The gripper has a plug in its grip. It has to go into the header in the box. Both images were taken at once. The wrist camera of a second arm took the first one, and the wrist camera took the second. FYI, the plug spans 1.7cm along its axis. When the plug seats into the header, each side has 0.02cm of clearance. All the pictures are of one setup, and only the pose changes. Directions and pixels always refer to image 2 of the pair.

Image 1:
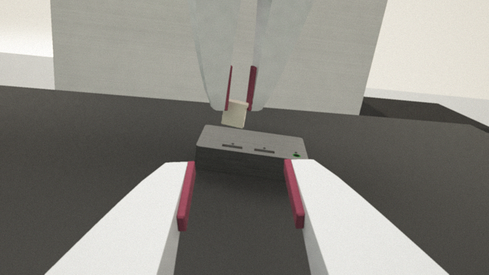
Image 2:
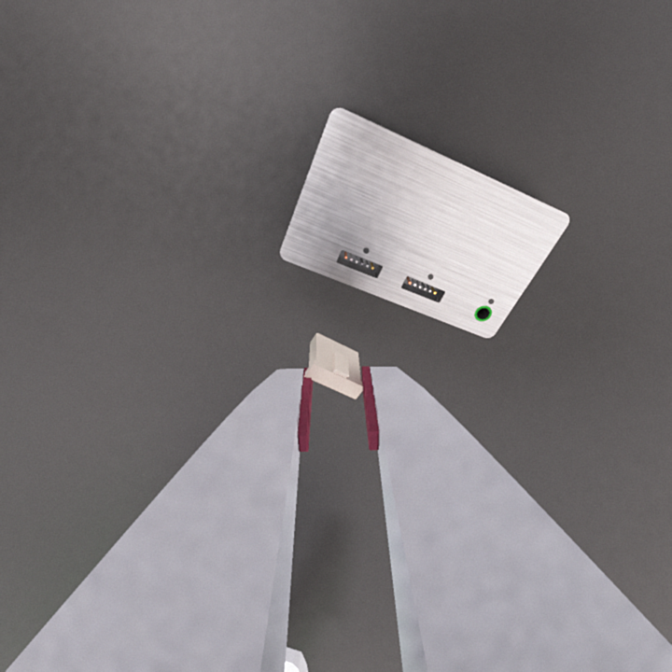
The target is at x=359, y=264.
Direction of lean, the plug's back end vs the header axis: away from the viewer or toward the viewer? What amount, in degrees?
away, 4°
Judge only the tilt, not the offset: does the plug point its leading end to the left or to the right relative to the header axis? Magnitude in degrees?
0°
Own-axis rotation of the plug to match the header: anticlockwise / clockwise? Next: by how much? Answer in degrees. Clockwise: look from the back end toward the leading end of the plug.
anticlockwise, 8°
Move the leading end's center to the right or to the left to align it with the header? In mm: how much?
right, 10.4 mm
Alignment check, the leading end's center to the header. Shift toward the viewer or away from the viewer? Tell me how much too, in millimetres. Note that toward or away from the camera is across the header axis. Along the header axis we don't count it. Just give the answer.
toward, 17.7 mm
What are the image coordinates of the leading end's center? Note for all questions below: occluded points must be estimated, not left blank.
x=334, y=347

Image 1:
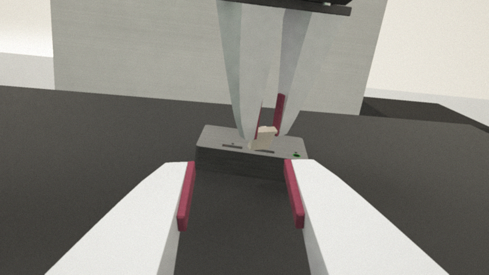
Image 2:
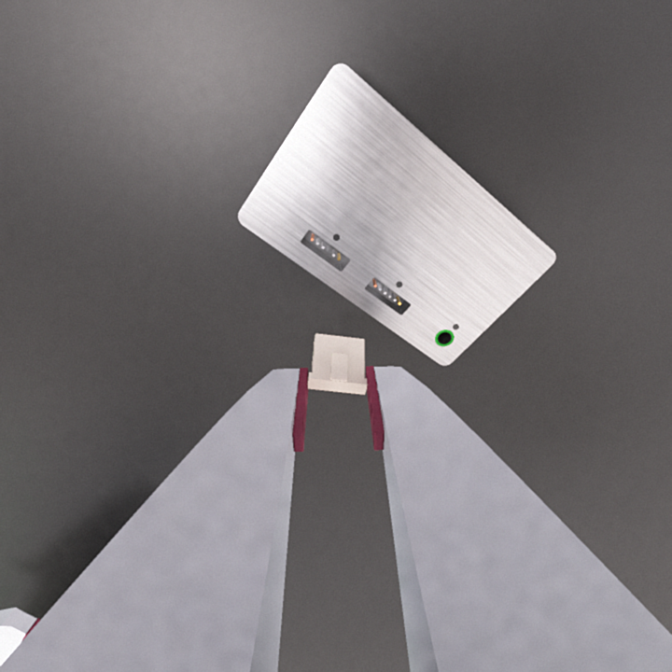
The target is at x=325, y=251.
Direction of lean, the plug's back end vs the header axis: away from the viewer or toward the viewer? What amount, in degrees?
away, 20°
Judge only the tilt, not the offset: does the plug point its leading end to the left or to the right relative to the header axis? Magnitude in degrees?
right, 3°
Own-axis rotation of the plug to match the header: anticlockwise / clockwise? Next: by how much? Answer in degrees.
clockwise, 30°
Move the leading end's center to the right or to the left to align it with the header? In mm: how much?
left, 4.0 mm
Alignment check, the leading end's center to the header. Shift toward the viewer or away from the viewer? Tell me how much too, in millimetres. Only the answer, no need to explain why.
toward, 25.3 mm
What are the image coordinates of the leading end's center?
x=339, y=340

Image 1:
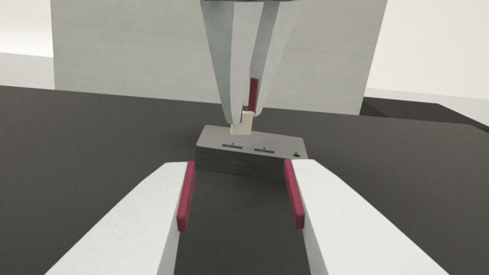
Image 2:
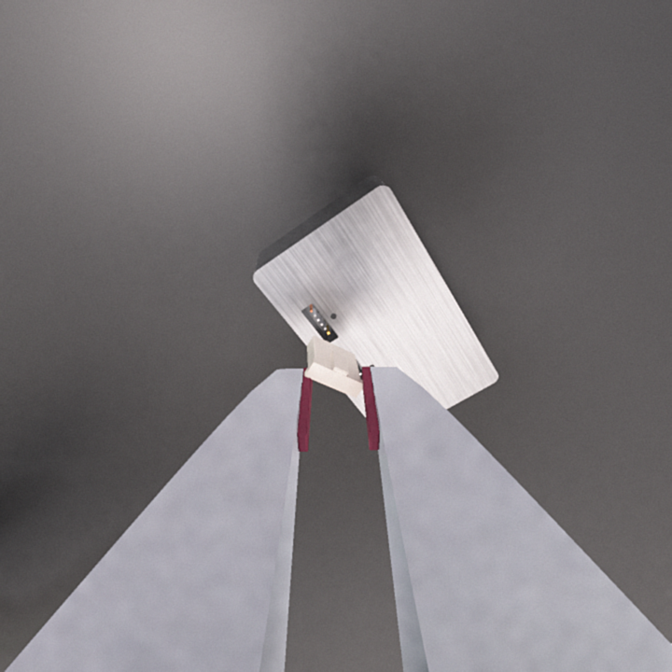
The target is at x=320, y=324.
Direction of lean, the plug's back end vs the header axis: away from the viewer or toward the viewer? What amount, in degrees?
0°
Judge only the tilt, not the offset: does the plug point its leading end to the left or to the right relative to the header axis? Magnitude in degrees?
0°
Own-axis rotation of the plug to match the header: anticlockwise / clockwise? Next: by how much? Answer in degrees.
clockwise, 27°
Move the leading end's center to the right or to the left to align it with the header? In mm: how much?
left, 2.4 mm
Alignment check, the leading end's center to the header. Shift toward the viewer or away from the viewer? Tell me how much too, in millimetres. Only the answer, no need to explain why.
toward, 4.1 mm
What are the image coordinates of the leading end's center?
x=331, y=350

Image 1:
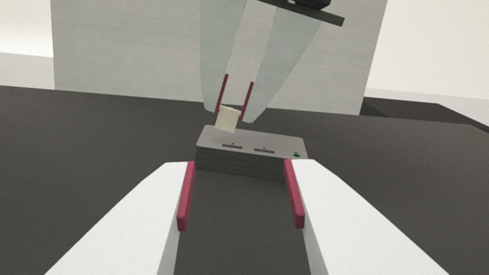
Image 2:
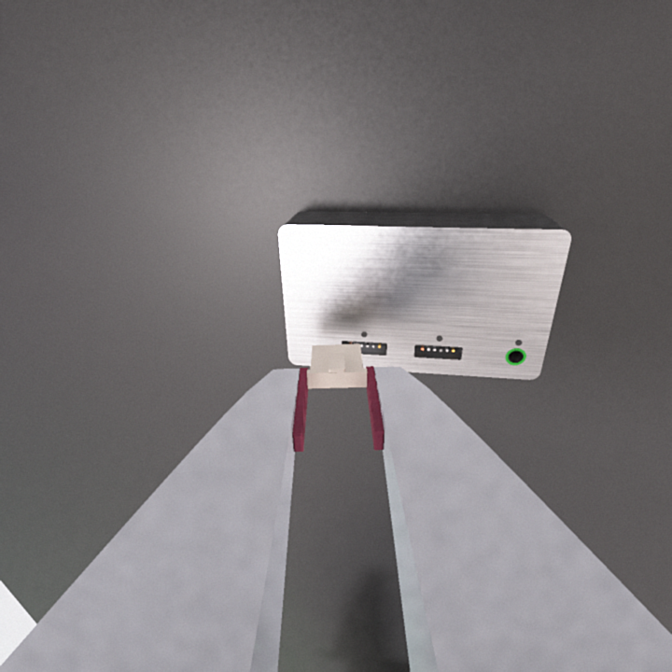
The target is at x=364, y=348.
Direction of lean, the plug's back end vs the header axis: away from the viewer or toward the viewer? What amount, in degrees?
toward, 3°
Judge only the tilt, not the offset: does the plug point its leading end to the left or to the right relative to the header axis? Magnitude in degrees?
left, 9°
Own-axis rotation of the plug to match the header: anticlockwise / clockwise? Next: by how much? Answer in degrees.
0°
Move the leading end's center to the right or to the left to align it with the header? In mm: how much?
right, 8.6 mm
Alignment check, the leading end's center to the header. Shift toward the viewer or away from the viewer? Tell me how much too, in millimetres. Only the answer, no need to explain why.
away, 2.8 mm
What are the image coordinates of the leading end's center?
x=336, y=350
